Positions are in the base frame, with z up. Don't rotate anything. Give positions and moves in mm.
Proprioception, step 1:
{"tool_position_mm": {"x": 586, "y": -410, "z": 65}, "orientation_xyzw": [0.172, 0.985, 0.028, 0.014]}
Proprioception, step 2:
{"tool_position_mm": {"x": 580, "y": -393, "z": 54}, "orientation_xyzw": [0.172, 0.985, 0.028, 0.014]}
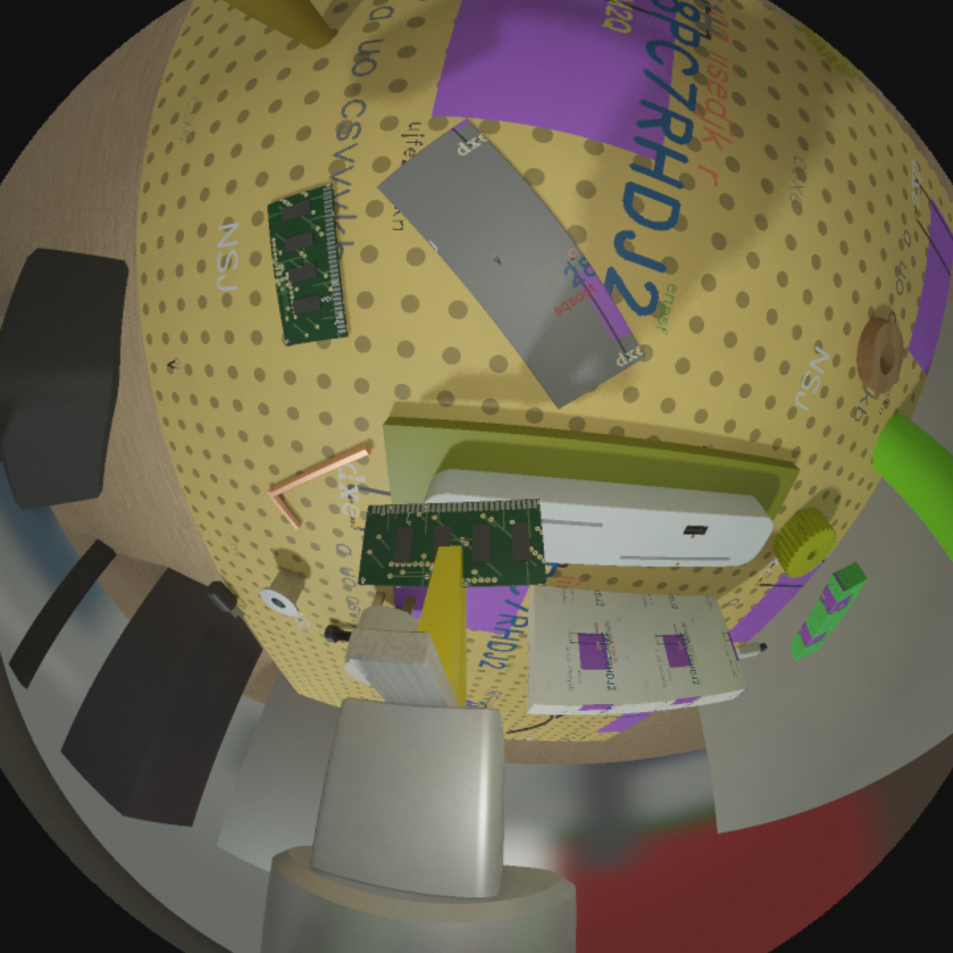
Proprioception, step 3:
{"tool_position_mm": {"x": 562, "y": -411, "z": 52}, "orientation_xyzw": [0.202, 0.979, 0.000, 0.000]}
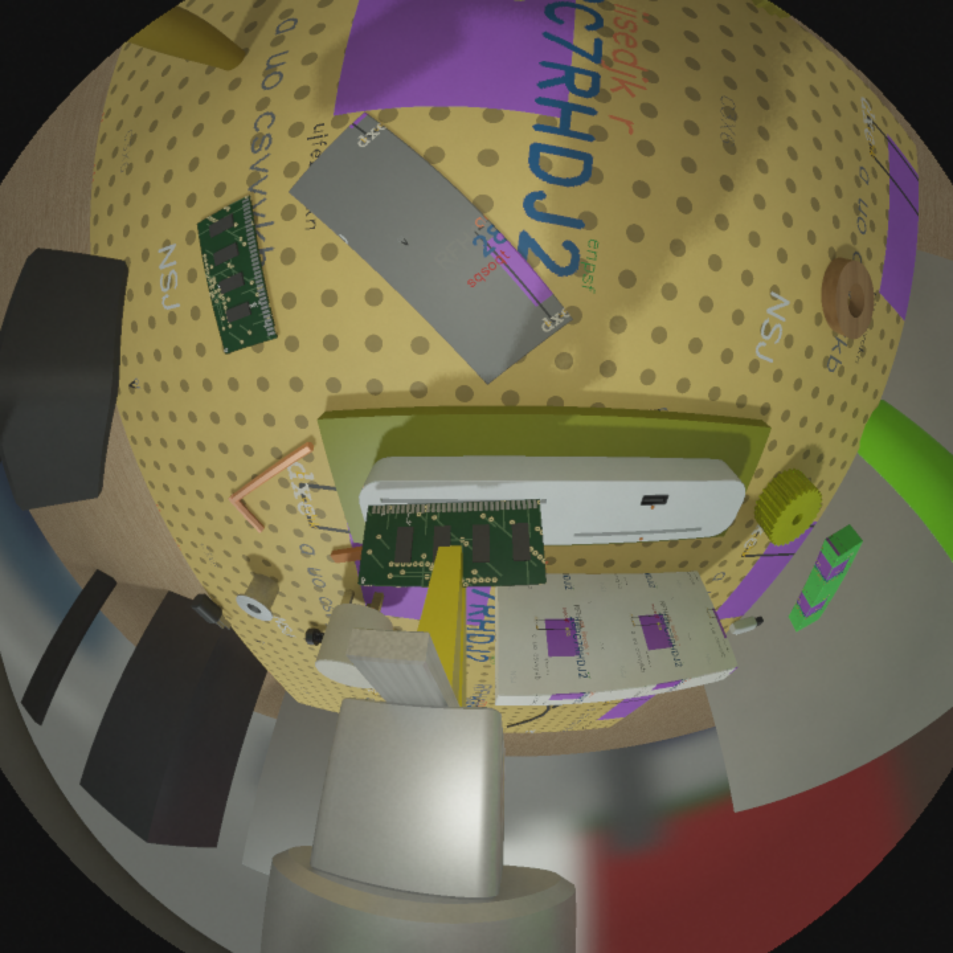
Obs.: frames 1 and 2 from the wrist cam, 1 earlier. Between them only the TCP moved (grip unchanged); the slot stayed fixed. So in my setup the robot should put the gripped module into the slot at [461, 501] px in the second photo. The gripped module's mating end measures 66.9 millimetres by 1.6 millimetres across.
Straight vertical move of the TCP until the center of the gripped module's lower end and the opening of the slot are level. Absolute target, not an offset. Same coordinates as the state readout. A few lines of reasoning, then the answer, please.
Now at {"x": 562, "y": -411, "z": 52}
Move by {"x": 0, "y": 0, "z": -6}
x: 562 + 0 = 562
y: -411 + 0 = -411
z: 52 - 6 = 46
Answer: {"x": 562, "y": -411, "z": 46}
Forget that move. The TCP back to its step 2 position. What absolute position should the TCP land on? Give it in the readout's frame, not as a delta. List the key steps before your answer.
Now at {"x": 562, "y": -411, "z": 52}
Move by {"x": 18, "y": 18, "z": 2}
x: 562 + 18 = 580
y: -411 + 18 = -393
z: 52 + 2 = 54
Answer: {"x": 580, "y": -393, "z": 54}
